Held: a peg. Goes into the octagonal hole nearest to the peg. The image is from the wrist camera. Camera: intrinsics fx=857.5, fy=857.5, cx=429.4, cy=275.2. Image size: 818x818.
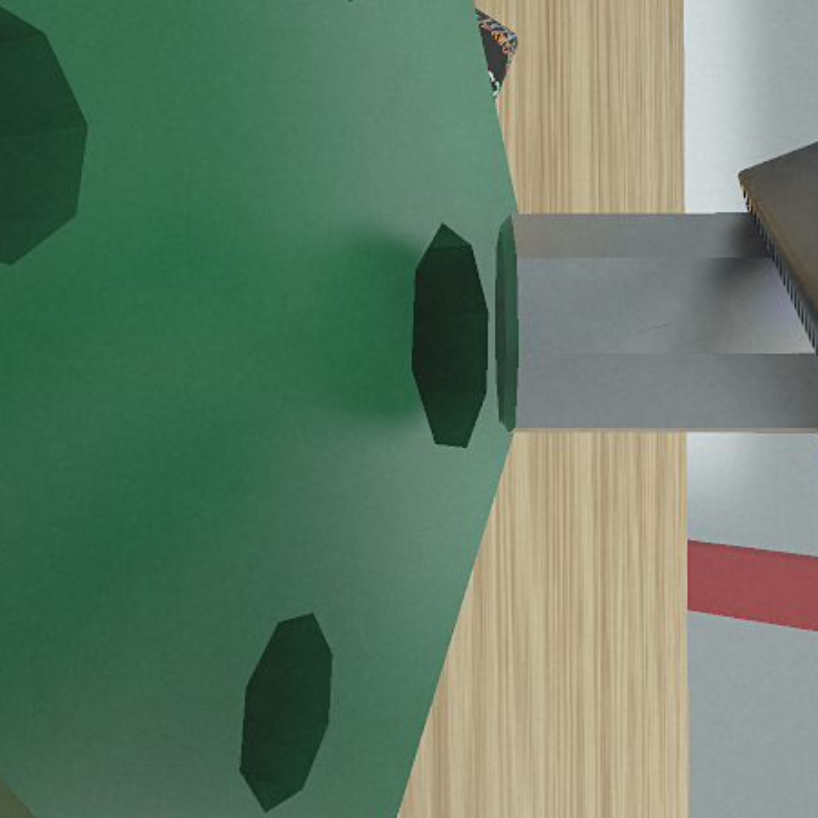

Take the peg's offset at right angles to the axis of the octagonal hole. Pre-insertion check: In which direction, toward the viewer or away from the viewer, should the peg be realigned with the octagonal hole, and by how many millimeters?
Away from the viewer, 2.9 mm

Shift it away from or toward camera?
Away

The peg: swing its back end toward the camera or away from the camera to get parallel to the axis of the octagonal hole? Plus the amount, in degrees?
toward, 20°
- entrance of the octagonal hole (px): (454, 337)
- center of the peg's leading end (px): (499, 325)
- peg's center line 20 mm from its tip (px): (676, 325)
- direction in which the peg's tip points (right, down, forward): [-1.00, 0.00, 0.03]
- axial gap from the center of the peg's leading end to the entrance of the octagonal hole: 6.6 mm
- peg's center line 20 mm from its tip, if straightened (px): (681, 319)
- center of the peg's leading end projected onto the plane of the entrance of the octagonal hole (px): (445, 327)
